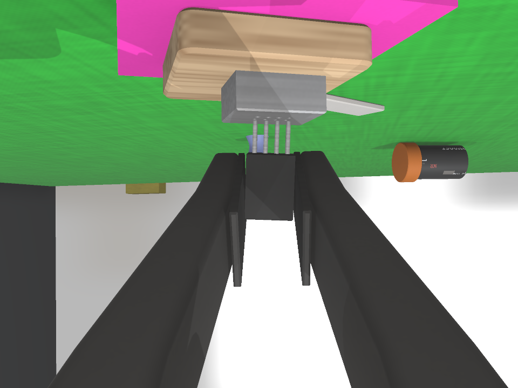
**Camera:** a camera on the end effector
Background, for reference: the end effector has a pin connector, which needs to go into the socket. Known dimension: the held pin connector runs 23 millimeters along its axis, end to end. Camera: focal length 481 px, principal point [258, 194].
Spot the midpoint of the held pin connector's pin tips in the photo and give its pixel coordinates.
[271, 121]
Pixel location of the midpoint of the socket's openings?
[272, 118]
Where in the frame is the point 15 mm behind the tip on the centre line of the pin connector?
[269, 185]
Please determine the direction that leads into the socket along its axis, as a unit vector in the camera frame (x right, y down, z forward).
[-0.02, -1.00, 0.03]
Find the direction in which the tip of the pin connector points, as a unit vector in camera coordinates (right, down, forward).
[0.03, -0.99, -0.12]
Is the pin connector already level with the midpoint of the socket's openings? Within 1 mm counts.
Yes
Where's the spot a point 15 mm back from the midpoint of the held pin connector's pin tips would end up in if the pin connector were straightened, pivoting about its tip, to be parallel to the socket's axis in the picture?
[273, 185]
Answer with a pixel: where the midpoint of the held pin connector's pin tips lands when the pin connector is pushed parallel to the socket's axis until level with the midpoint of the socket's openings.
[271, 118]
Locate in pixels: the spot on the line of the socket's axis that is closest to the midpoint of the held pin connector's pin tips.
[272, 121]
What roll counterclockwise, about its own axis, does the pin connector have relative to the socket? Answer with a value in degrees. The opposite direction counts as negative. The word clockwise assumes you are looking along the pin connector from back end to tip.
17
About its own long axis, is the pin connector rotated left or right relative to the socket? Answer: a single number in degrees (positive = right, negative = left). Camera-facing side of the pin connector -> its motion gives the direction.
-17
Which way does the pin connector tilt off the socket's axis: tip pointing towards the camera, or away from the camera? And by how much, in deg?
9° towards
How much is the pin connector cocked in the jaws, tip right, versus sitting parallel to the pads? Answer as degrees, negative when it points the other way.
3
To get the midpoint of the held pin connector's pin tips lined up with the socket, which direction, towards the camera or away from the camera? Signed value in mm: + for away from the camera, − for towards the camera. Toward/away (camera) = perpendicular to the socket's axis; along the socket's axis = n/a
0.0
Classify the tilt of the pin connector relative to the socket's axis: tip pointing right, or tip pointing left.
Right
